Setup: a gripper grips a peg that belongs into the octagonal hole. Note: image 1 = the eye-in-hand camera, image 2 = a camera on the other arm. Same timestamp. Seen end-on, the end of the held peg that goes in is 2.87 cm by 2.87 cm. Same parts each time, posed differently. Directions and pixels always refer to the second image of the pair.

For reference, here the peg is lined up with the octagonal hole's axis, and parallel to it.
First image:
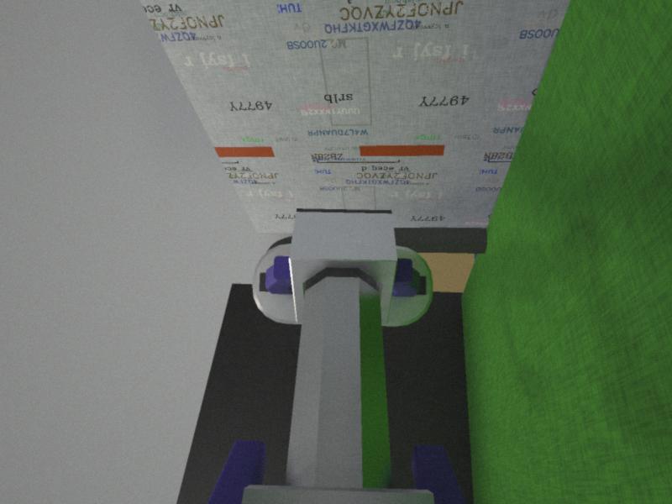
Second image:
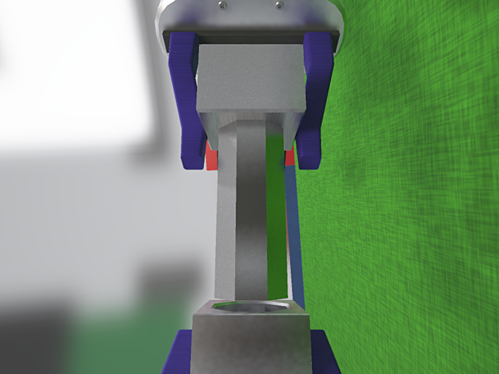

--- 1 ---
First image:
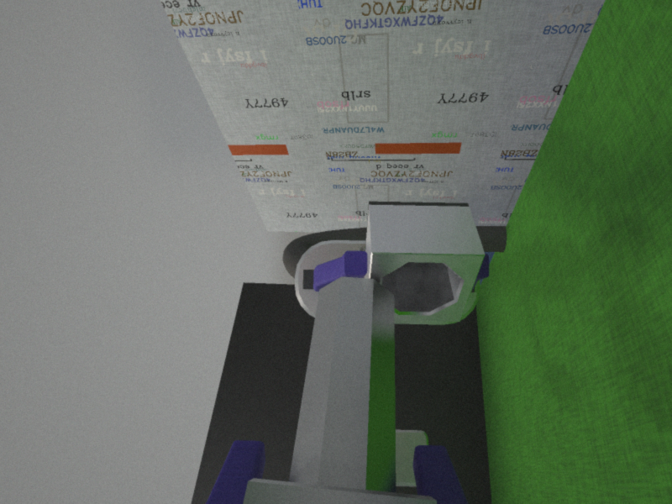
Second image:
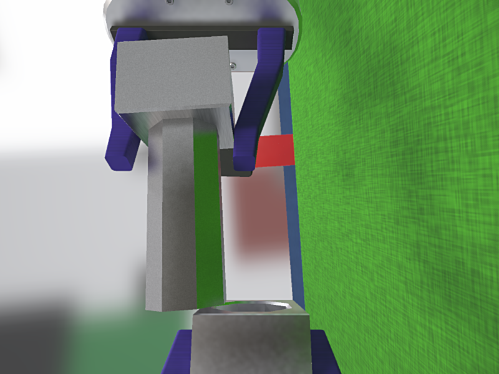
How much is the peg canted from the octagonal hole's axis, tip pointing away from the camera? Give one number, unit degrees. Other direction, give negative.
0
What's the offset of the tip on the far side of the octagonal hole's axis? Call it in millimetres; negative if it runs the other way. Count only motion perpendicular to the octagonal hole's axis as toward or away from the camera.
-4
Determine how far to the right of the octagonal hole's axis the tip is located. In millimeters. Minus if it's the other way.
-25

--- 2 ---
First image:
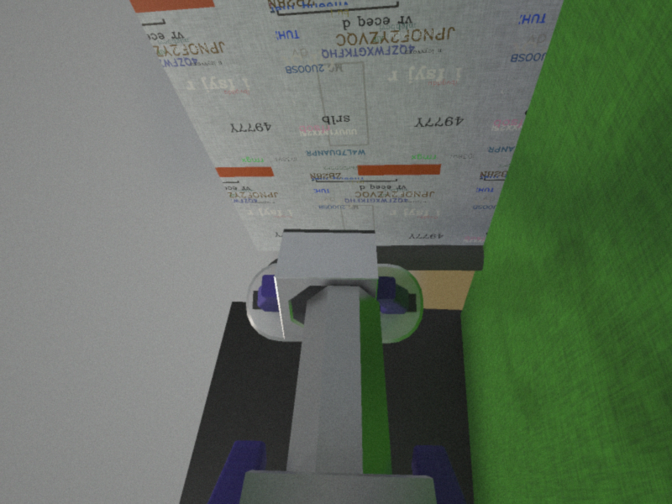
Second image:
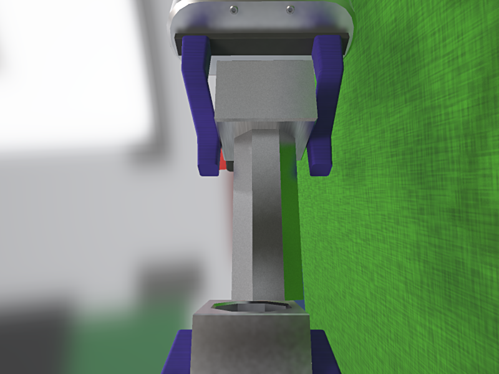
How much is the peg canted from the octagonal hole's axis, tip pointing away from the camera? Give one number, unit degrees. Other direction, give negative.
-4
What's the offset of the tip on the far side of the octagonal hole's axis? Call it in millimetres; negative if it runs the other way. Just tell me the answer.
3
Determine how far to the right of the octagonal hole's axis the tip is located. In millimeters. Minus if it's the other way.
6

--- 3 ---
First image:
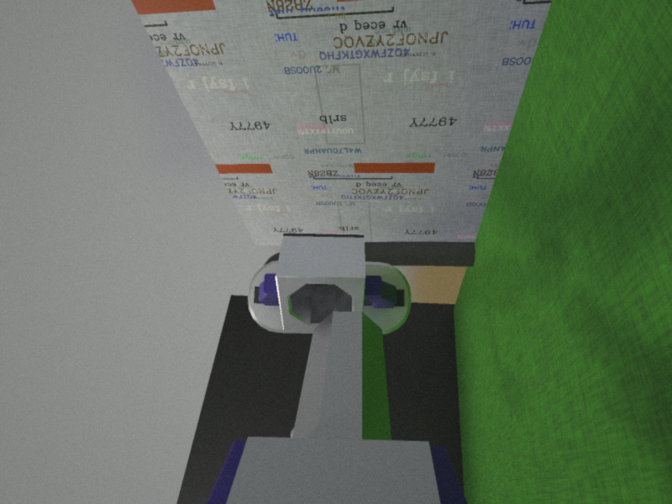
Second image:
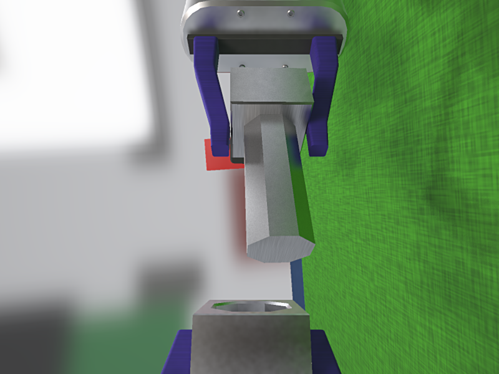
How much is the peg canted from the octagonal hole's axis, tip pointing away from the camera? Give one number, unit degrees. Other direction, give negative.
-21
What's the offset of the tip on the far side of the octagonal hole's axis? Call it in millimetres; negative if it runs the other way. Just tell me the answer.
5
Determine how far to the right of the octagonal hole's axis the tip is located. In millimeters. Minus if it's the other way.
12

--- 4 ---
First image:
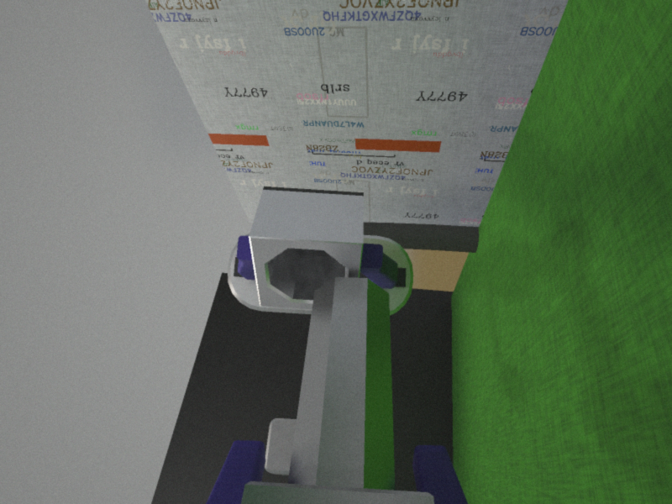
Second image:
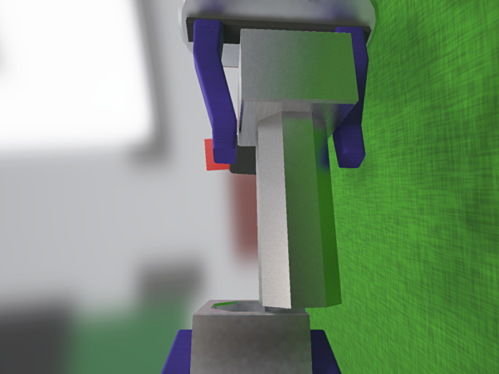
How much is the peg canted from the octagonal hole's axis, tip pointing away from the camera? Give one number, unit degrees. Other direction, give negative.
-1
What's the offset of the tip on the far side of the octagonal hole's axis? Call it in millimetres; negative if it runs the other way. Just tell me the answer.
-9
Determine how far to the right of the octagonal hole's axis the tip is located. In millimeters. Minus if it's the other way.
19
